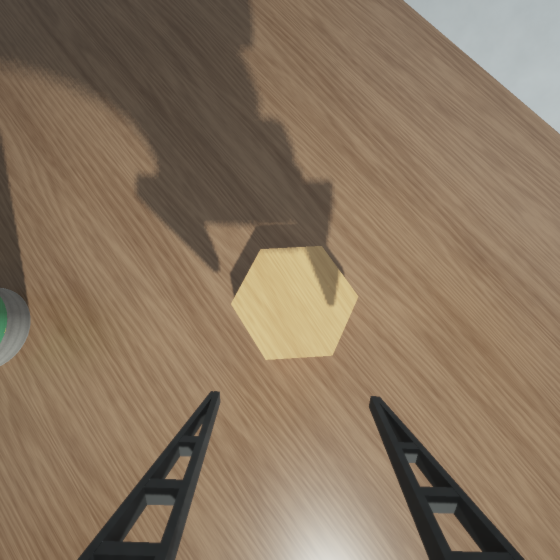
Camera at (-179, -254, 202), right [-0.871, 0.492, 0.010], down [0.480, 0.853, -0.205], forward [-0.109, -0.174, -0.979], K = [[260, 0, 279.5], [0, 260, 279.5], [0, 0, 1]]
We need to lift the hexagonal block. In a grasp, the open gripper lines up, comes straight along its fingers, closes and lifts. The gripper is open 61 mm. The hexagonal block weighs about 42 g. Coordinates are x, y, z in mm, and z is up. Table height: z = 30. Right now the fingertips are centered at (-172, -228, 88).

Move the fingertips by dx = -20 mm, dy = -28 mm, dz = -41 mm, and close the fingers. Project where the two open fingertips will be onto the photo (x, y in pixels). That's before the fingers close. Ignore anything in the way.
(243, 317) and (347, 320)

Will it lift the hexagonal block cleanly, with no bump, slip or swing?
No.
